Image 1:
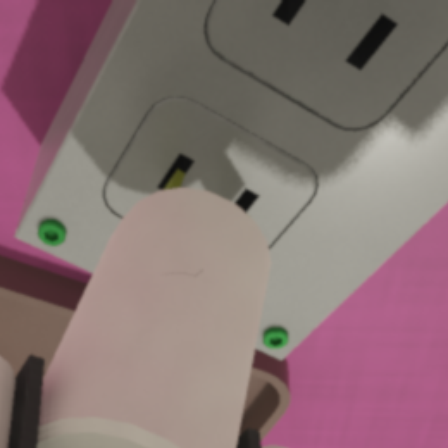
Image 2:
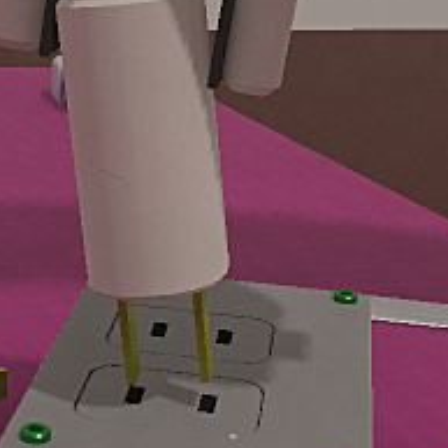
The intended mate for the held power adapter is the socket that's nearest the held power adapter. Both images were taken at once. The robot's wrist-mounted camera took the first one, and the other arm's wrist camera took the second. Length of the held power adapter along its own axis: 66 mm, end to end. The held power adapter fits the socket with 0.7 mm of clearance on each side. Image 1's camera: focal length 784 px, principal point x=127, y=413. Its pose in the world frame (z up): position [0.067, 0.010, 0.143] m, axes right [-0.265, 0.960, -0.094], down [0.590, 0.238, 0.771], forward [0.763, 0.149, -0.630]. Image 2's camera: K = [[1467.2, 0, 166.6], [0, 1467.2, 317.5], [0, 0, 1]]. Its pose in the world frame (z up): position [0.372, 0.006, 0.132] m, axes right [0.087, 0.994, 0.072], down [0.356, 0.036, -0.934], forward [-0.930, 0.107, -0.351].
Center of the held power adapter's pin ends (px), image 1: x=204, y=206
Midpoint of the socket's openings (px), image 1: x=208, y=191
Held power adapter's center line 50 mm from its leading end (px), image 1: x=136, y=413
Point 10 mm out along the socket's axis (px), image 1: x=206, y=228
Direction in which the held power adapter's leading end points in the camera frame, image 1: [0.23, -0.68, 0.70]
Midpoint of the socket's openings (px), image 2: x=171, y=399
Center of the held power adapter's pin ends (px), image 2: x=170, y=378
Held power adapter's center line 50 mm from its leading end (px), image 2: x=140, y=87
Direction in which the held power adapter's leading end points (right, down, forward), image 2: [0.10, 0.95, 0.30]
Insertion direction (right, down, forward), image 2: [-0.07, 0.93, 0.35]
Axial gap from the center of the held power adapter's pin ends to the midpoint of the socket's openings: 4.0 mm
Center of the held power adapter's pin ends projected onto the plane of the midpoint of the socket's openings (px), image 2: x=168, y=399
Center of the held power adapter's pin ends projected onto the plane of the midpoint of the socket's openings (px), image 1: x=205, y=191

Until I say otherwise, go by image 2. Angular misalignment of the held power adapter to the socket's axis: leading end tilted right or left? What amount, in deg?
Right, 10°

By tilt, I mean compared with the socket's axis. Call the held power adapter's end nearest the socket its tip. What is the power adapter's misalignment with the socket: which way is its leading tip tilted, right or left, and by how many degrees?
Right, 10 degrees

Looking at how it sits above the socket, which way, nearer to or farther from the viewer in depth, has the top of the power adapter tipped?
Away from the viewer

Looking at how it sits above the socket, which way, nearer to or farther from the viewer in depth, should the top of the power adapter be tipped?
Toward the viewer

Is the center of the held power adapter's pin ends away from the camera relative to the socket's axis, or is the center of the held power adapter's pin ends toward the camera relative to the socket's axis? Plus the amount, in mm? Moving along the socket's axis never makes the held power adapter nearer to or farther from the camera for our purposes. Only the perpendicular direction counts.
Toward, 0.2 mm
